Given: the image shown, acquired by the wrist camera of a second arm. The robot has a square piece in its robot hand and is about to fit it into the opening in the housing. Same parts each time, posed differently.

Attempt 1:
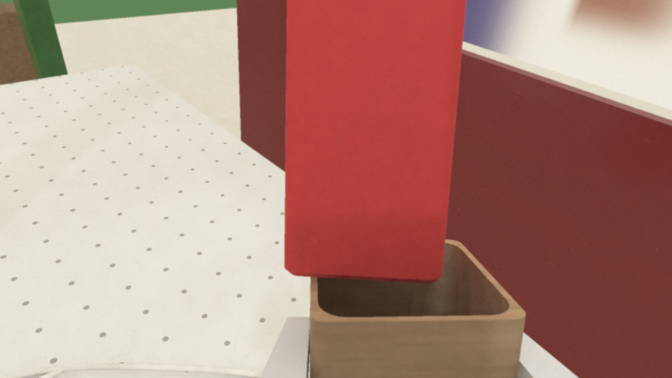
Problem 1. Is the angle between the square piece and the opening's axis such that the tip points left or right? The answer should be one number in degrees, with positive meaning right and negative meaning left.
-1
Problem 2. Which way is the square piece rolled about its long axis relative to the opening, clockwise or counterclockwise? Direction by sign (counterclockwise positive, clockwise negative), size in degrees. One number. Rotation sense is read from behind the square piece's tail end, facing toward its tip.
-7
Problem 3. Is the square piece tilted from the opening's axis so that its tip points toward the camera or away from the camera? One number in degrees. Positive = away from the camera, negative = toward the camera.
-3
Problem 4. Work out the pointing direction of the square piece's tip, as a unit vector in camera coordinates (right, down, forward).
[-0.04, 0.98, 0.20]

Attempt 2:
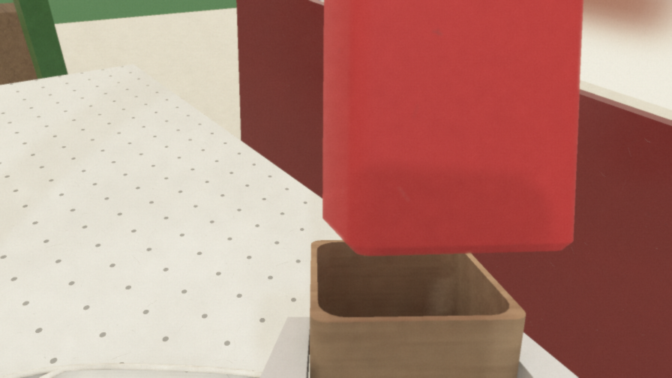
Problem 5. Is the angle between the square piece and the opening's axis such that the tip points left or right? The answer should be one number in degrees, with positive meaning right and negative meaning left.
3
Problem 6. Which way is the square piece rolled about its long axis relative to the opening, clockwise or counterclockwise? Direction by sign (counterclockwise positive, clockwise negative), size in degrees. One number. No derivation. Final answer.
6
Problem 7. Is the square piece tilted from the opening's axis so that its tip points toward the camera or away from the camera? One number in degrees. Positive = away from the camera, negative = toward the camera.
-10
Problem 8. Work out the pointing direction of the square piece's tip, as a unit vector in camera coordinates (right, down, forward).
[-0.01, 1.00, 0.06]

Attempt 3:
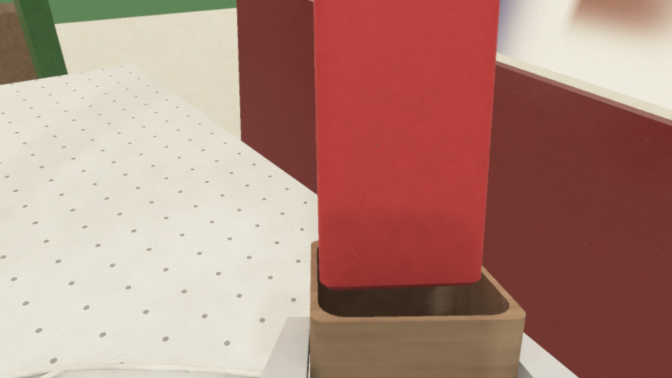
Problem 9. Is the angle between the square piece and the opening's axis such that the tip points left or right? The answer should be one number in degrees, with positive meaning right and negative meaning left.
2
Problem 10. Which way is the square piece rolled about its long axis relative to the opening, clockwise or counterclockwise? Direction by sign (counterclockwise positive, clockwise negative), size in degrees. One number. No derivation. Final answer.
0
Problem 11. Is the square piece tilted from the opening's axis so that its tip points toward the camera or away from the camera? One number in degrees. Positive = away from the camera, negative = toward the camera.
-1
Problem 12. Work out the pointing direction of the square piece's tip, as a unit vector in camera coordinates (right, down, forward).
[0.01, 0.98, 0.22]
